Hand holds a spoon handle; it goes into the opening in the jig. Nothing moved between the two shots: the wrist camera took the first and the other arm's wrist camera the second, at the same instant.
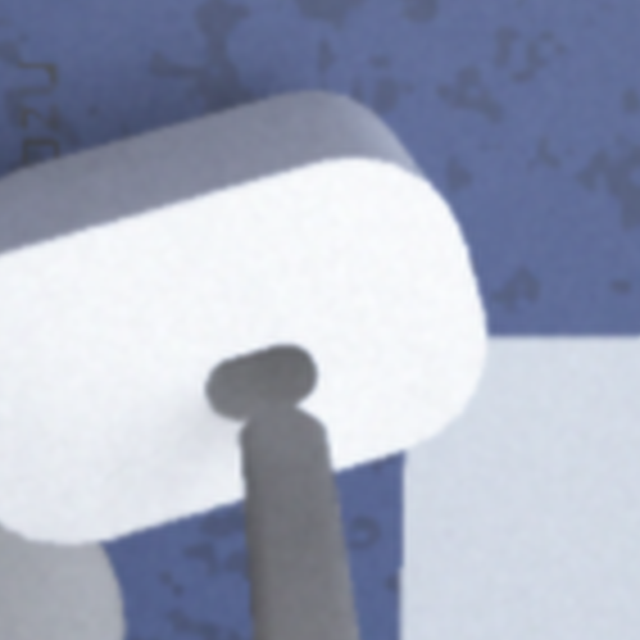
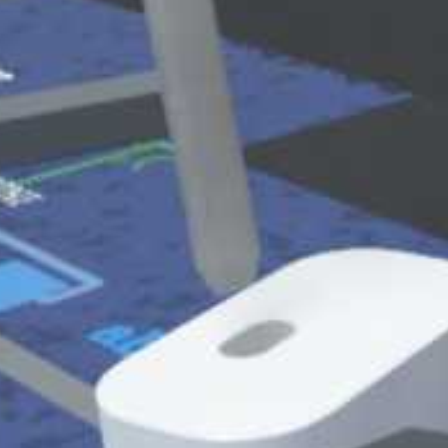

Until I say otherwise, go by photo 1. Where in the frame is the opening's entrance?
[262, 382]

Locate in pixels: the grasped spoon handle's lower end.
[281, 417]

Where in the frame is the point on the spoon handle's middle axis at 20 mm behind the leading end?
[292, 509]

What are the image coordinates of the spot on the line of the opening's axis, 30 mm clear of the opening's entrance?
[282, 468]

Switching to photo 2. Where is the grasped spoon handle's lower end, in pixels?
[234, 289]

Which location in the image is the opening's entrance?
[257, 338]

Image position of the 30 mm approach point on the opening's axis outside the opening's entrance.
[234, 123]

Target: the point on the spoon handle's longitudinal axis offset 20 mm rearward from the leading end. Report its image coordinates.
[205, 140]

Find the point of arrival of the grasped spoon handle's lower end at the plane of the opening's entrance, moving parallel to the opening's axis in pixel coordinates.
[239, 339]

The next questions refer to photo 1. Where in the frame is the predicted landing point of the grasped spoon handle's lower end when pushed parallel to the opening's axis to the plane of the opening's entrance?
[277, 397]

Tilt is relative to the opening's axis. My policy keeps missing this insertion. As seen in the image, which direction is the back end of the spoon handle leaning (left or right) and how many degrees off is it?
Left, 3.4 degrees

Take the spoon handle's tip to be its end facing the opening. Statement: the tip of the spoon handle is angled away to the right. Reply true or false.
true

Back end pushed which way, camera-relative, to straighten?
Toward the camera.

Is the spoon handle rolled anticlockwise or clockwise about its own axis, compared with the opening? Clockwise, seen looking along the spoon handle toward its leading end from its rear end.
Clockwise

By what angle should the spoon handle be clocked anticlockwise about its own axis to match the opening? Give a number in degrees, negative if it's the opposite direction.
14.9

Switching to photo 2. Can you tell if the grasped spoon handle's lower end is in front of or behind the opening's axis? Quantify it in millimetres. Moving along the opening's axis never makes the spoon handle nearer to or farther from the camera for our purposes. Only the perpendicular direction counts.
Behind, 1 mm
